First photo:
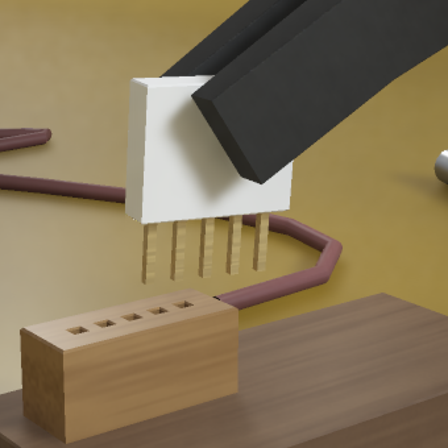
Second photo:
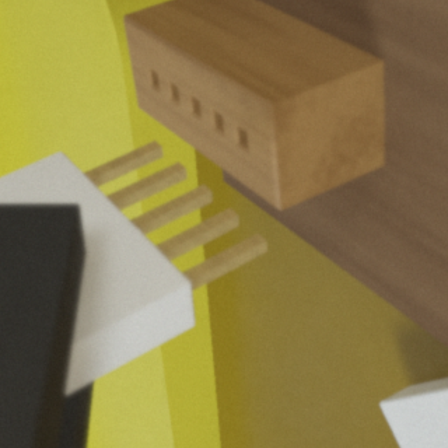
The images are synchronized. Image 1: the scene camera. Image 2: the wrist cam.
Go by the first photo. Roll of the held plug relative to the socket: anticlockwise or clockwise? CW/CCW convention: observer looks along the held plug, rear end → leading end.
Clockwise
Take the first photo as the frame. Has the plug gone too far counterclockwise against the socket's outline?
No
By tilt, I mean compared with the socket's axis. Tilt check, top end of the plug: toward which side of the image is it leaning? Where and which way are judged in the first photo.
Right
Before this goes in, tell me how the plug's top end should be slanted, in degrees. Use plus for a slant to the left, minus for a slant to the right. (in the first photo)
+3°
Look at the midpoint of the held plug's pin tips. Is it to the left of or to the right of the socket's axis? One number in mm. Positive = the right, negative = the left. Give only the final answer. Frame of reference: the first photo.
11.8
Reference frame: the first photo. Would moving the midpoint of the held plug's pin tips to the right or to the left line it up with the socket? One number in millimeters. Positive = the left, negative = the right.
11.8
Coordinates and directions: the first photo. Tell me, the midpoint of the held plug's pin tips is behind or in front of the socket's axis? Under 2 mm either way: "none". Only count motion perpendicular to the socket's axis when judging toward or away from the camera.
Behind
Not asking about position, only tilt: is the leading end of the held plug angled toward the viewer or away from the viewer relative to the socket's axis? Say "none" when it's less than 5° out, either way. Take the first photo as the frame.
none
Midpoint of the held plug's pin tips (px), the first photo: (204,276)
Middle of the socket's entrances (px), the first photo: (131,317)
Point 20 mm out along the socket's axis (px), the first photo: (129,195)
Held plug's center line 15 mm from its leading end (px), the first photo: (209,186)
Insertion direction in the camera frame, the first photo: [0.00, 0.96, 0.28]
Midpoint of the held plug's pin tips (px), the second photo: (208,193)
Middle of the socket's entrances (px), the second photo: (194,107)
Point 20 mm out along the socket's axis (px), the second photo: (41,165)
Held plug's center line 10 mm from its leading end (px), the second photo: (131,230)
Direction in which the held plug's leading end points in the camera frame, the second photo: [0.82, -0.44, 0.37]
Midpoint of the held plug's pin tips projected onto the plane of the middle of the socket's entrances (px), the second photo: (250,175)
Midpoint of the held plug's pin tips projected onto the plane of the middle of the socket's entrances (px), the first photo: (204,309)
